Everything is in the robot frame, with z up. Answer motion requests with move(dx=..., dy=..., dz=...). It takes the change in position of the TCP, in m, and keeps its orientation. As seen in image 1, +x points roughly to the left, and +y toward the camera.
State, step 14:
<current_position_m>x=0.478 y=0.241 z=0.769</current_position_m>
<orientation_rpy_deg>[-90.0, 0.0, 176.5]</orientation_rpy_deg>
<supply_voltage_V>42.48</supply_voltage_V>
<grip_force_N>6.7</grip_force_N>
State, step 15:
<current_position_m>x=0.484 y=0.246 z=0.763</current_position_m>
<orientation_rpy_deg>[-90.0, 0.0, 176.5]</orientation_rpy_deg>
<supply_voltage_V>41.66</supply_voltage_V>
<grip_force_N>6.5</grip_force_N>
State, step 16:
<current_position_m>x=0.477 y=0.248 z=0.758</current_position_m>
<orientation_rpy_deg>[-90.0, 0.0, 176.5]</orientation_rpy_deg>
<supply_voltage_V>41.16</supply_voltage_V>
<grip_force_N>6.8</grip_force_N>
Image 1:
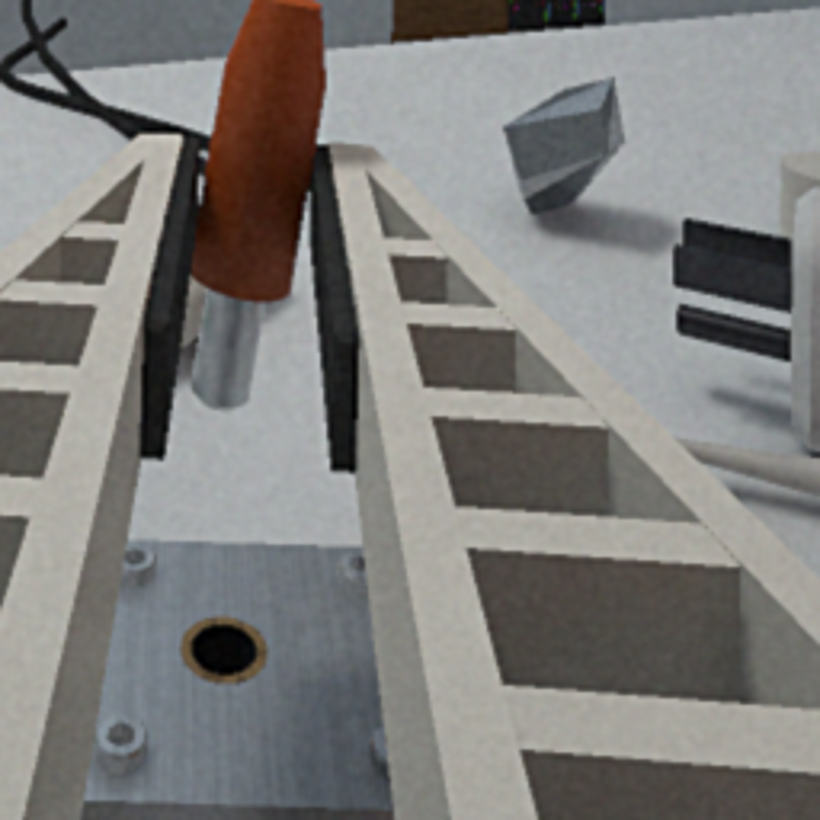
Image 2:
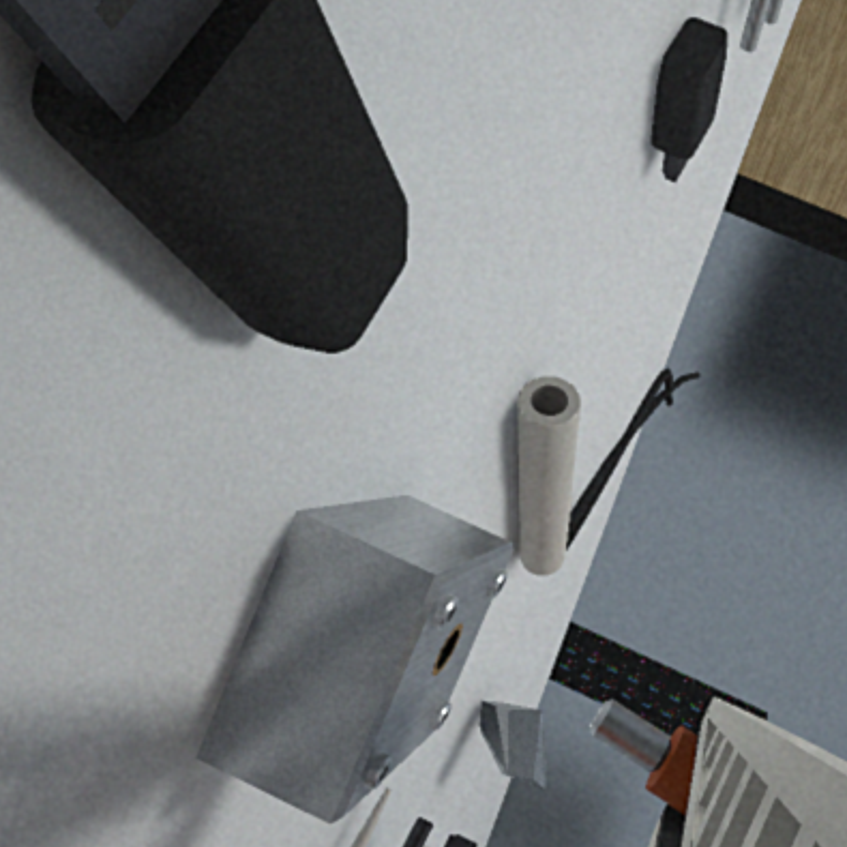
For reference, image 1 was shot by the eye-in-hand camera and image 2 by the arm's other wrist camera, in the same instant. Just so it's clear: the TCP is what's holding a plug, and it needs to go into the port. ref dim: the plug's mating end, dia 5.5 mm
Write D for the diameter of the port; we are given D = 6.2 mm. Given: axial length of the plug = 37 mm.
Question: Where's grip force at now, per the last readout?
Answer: 6.8 N
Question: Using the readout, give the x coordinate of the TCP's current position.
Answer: 0.477 m
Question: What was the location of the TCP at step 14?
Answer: x=0.478 y=0.241 z=0.769
